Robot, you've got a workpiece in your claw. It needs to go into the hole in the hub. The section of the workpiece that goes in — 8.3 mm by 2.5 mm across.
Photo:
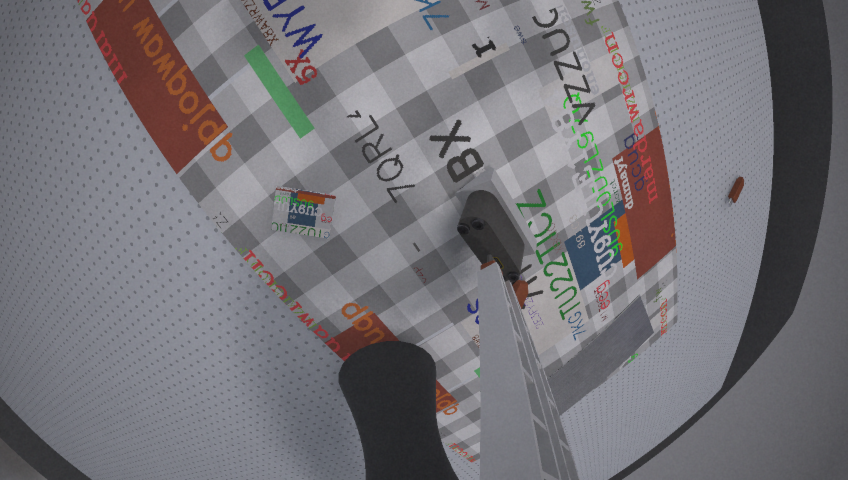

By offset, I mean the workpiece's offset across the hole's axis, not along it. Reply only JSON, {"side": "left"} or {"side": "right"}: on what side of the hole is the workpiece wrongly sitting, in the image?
{"side": "left"}
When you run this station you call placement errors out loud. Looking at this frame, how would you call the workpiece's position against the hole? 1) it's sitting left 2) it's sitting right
1
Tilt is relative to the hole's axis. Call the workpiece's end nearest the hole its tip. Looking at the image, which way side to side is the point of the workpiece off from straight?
Left
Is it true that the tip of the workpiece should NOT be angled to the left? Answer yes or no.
yes
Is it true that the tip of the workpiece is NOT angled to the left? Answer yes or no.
no
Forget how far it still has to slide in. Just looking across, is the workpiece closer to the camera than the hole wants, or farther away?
closer
